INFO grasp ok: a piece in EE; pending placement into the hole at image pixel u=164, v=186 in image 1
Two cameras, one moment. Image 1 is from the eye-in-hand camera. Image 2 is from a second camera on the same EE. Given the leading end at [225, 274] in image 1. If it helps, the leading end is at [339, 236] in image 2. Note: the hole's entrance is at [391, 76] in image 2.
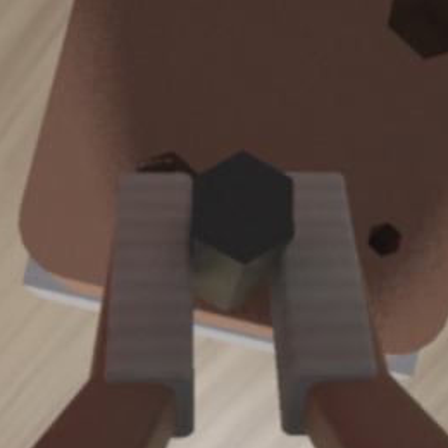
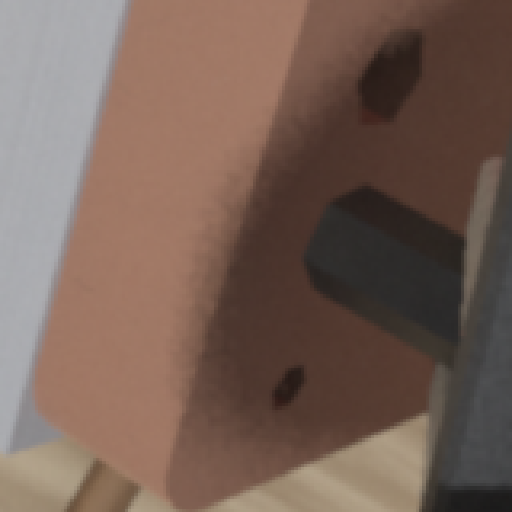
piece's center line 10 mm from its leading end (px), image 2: [428, 286]
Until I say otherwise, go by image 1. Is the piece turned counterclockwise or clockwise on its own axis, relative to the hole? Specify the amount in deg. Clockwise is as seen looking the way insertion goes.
14° counterclockwise
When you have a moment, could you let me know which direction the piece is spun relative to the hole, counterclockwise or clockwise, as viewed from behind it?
Counterclockwise
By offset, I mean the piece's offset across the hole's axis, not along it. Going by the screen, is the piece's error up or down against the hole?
The error is down on the screen.
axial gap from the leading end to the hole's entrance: 7.0 mm
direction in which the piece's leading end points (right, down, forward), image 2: [-0.82, -0.46, 0.35]
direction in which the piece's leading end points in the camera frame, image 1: [-0.04, 0.08, 1.00]
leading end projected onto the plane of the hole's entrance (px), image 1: [223, 280]
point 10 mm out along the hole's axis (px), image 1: [162, 168]
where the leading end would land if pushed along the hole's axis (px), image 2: [280, 203]
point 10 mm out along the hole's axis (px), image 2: [476, 119]
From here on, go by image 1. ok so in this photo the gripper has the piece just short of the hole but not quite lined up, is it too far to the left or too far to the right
too far to the right
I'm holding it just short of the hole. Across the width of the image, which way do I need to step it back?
To the left.
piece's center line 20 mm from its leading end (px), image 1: [231, 250]
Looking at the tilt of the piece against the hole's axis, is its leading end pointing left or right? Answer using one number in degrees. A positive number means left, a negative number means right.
0
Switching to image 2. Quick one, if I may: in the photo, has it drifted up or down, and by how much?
Down, 15.4 mm
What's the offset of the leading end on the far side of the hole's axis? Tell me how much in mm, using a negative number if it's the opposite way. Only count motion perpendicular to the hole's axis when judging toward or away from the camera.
-7.5
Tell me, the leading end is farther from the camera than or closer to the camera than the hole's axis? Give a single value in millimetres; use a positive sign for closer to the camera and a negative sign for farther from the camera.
7.5
